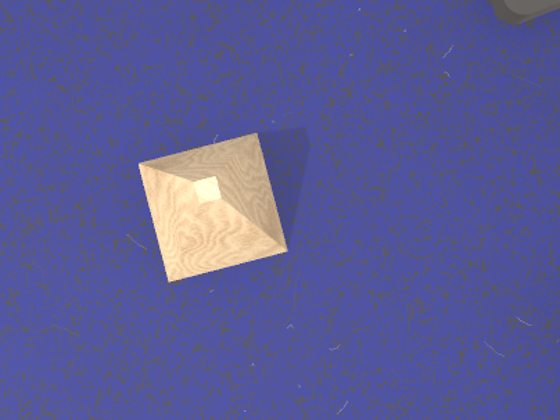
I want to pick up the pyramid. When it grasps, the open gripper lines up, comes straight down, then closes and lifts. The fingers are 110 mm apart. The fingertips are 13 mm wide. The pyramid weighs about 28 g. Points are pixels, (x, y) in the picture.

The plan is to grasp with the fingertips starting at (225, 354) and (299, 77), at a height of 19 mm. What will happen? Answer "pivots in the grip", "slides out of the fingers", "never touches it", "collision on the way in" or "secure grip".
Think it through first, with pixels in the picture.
Way in: clear.
The fingers overlap it by 11 mm from their tips.
They meet a corner or a slope.
That's too steep for friction to hold.
Answer: slides out of the fingers
